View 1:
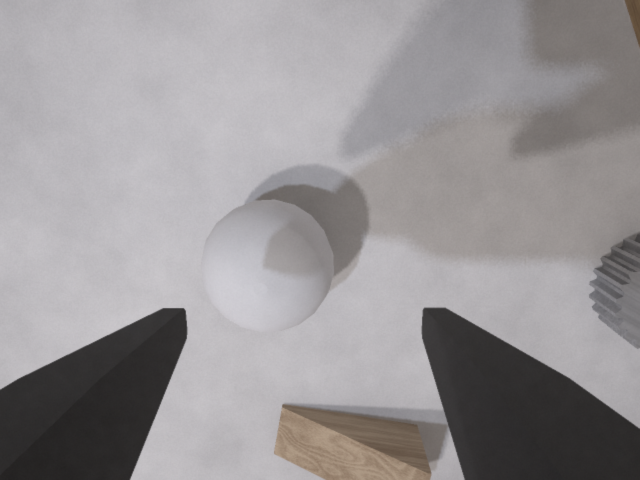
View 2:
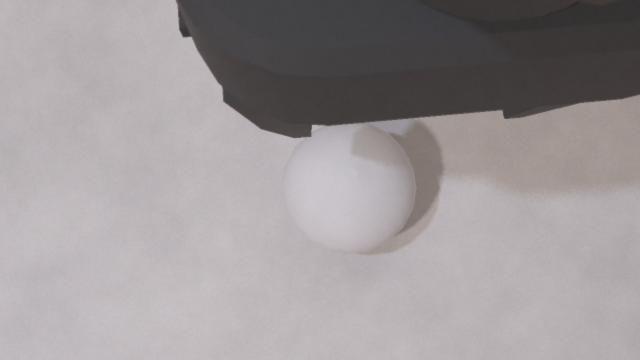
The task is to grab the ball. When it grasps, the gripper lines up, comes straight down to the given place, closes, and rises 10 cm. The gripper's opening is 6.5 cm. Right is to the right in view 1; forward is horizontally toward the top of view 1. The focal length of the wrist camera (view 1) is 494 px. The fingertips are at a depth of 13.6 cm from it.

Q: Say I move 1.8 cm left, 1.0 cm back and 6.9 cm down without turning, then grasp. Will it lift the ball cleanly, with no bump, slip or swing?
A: Yes.

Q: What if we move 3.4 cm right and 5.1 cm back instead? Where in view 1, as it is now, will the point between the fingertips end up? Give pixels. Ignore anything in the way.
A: (419, 475)

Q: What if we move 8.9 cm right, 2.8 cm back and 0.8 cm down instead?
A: (597, 393)

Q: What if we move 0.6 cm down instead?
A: (304, 312)

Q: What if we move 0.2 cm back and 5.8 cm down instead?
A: (309, 262)
